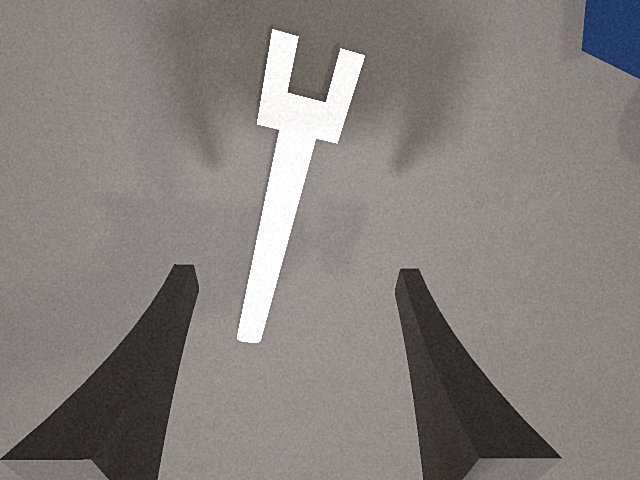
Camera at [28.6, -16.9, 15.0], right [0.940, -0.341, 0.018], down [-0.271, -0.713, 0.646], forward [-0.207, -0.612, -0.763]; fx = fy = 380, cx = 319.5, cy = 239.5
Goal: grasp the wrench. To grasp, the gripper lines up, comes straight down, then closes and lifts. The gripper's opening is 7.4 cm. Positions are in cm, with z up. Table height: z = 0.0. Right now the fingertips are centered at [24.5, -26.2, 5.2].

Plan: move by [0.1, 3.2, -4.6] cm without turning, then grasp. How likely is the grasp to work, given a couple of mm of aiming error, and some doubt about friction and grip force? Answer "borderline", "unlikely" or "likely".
borderline

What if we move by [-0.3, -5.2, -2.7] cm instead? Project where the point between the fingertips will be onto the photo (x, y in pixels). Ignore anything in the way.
[333, 308]

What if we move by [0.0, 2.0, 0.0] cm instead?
[277, 239]

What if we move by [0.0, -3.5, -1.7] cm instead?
[328, 300]

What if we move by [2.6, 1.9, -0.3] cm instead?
[350, 214]

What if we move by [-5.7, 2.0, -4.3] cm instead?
[167, 211]

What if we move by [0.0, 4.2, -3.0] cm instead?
[256, 141]

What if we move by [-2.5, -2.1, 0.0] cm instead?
[260, 325]

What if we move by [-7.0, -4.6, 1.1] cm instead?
[193, 399]
